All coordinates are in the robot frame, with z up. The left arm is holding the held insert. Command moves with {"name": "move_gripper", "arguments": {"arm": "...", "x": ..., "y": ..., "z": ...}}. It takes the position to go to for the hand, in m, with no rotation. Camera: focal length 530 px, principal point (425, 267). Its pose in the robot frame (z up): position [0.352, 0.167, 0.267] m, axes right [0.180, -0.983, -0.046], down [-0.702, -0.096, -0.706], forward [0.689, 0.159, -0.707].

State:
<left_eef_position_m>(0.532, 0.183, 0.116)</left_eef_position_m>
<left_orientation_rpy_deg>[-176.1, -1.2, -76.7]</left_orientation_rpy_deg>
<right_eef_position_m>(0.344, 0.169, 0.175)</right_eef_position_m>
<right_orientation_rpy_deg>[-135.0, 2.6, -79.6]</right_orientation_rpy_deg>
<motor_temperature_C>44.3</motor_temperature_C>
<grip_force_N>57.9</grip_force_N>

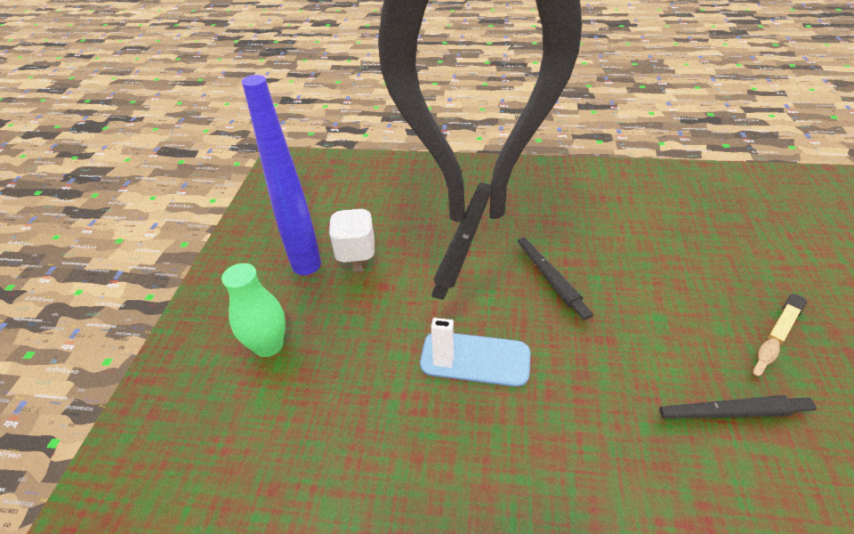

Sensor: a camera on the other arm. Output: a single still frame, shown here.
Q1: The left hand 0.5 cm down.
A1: {"name": "move_gripper", "arguments": {"arm": "left", "x": 0.532, "y": 0.183, "z": 0.111}}
